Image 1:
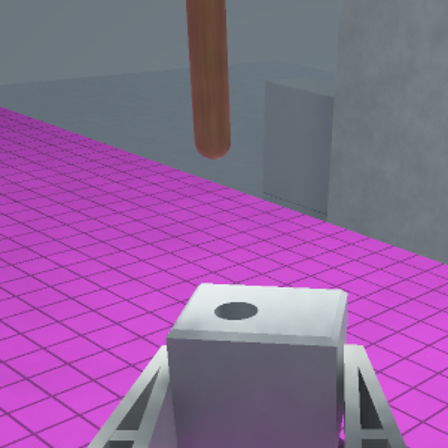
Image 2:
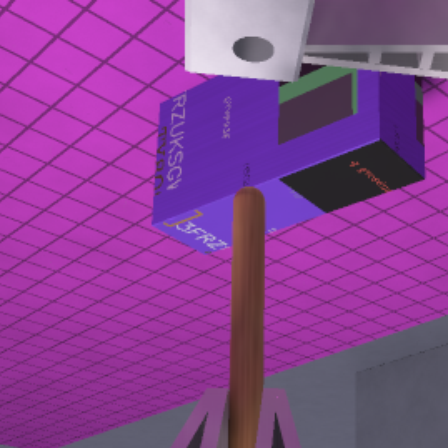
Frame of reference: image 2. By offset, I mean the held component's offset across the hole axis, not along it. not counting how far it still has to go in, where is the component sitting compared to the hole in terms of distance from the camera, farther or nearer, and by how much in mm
farther, 2.5 mm

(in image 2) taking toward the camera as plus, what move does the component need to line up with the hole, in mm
+2.5 mm

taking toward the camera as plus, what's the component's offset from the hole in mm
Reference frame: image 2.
-2.5 mm
